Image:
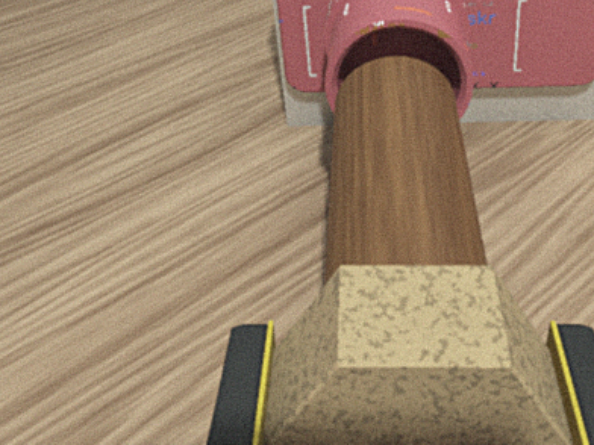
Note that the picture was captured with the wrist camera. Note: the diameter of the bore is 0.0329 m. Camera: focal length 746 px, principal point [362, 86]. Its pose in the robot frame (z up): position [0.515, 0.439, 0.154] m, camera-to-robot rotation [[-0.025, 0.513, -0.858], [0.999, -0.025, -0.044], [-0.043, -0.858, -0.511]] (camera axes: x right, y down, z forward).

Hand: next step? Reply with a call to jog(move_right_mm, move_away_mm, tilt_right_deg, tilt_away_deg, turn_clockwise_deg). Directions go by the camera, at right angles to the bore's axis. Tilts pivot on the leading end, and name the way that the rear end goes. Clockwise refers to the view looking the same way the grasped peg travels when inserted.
jog(1.2, -2.0, -1, -2, 0)
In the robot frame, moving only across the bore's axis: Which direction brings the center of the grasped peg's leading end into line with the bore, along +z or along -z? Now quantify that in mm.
+z, 2.0 mm
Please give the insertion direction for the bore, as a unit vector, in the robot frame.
[-1.00, 0.00, 0.00]
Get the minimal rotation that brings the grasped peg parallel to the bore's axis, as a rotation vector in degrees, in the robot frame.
[0, -2, -1]
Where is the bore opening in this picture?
[399, 86]
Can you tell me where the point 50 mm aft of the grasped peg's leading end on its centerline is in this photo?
[404, 248]
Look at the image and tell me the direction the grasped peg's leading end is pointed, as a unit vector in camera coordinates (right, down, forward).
[0.00, -0.53, 0.85]
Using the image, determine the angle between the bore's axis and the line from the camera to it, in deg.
31°
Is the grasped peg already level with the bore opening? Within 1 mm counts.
no
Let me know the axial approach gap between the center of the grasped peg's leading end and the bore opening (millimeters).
7.8 mm
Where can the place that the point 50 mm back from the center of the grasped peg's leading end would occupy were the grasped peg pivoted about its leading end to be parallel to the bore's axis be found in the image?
[398, 244]
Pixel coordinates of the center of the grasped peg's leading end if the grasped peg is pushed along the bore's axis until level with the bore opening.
[394, 93]
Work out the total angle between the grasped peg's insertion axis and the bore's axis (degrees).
2°
